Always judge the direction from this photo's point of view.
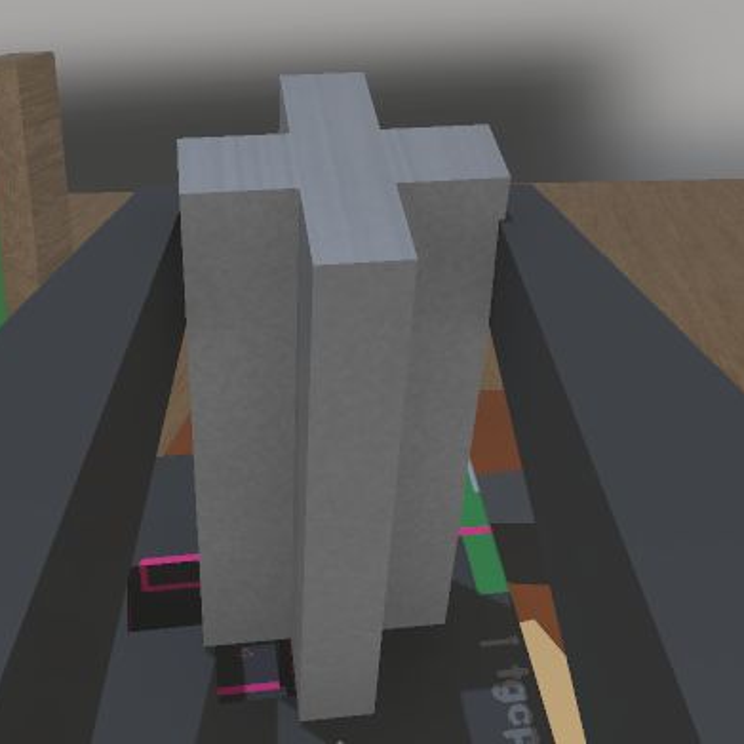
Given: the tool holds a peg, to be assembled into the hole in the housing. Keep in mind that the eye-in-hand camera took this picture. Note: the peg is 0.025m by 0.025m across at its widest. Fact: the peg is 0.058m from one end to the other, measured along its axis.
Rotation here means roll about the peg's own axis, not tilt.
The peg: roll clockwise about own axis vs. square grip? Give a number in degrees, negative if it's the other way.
-7
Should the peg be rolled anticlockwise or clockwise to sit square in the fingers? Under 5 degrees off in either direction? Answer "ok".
clockwise
